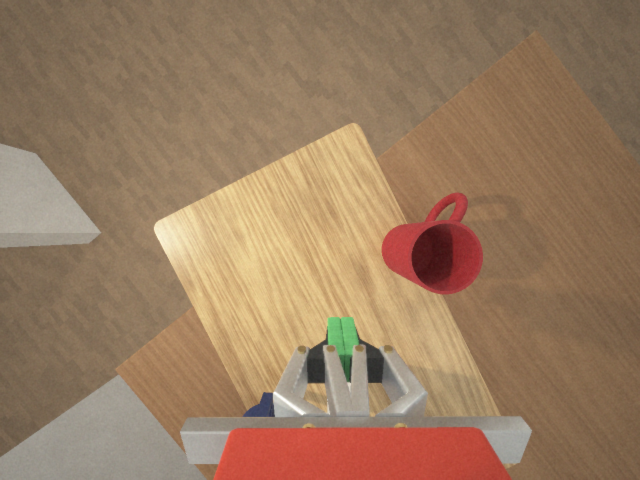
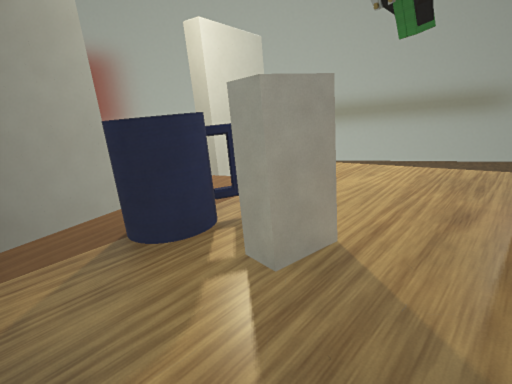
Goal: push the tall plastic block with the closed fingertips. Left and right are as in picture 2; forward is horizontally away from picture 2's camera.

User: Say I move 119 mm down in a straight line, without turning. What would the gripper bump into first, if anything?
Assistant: Nothing
